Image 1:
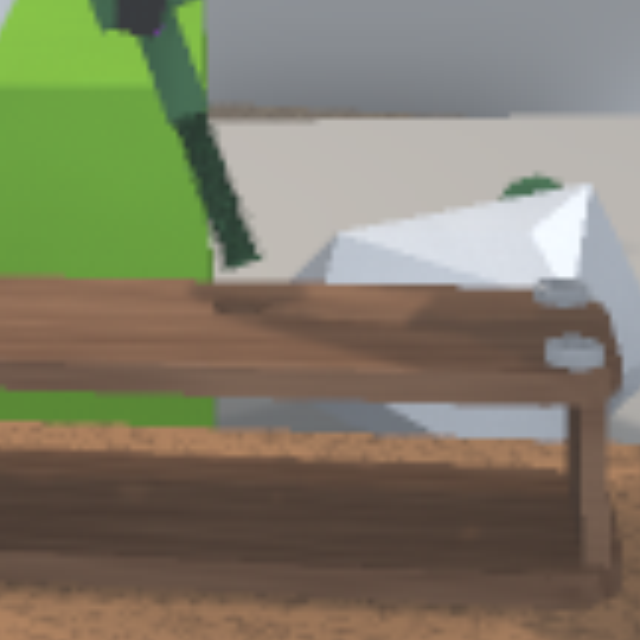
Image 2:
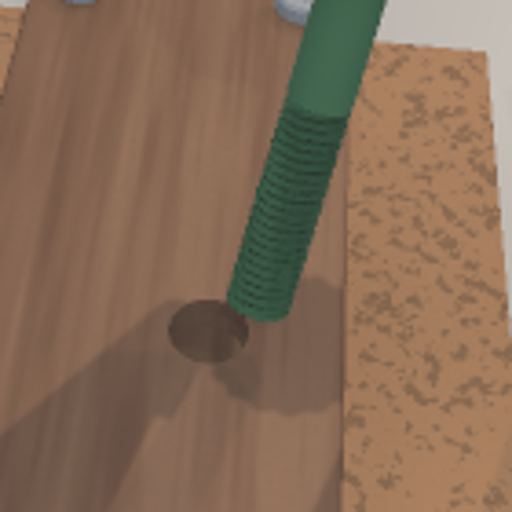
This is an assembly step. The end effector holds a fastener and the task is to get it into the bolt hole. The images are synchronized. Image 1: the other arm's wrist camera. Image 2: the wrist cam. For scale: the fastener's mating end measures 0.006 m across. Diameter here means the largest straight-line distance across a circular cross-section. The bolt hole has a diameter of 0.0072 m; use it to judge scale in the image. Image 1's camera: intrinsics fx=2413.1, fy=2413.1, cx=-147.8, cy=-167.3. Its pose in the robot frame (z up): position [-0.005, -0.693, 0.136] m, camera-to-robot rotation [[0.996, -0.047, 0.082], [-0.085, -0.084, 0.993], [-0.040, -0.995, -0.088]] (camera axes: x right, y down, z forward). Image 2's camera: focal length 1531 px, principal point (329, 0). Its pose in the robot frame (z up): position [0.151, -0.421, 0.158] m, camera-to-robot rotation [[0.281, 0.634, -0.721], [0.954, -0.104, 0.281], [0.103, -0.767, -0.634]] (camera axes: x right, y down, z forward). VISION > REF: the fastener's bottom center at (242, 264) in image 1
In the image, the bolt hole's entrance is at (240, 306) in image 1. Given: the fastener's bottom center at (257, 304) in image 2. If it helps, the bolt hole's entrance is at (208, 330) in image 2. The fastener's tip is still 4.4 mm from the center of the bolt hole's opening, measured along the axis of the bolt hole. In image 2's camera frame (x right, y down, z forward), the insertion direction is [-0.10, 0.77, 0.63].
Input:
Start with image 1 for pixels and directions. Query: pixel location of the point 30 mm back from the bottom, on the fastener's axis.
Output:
(163, 44)
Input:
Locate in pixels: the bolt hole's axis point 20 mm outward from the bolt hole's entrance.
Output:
(236, 153)
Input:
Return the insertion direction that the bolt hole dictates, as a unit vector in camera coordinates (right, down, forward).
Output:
[0.04, 1.00, 0.09]
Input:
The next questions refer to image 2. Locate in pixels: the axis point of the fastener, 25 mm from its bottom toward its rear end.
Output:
(334, 50)
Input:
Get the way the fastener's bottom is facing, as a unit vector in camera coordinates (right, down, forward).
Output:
[-0.27, 0.91, 0.33]
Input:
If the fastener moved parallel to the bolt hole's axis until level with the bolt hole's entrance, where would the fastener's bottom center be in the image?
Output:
(254, 335)
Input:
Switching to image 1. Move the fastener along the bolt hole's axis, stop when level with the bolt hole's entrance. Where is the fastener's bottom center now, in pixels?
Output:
(243, 297)
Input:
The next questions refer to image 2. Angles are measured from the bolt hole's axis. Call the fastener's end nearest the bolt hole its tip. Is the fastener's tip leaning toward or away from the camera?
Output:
It's leaning toward the camera.
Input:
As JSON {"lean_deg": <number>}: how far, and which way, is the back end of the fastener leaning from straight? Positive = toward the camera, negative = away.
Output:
{"lean_deg": -20}
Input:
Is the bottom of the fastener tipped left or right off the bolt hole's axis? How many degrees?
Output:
Left, 10°
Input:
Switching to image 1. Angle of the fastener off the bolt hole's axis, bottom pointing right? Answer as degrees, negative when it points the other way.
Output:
19
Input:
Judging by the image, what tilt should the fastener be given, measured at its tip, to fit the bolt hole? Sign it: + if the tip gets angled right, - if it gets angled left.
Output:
-19°
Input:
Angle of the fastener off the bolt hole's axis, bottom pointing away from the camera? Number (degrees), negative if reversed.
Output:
-12
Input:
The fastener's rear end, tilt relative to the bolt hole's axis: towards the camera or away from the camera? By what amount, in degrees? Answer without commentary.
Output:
Away, 12°
